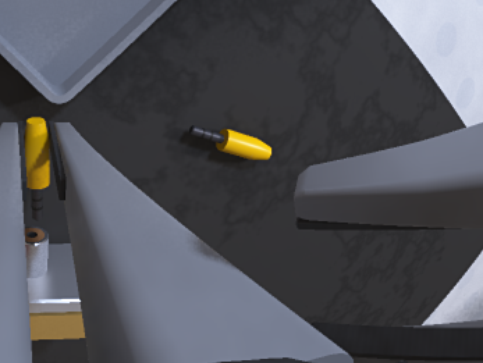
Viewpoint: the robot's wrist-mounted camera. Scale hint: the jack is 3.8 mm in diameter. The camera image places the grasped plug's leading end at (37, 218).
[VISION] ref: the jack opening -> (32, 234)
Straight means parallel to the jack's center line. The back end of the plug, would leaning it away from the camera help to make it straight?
Yes
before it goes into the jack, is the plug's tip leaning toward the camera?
no
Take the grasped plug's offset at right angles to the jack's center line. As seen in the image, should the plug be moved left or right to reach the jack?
Left
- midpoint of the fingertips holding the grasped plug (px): (35, 129)
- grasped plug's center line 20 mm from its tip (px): (36, 166)
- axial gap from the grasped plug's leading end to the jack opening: 7.7 mm
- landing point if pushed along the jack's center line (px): (36, 236)
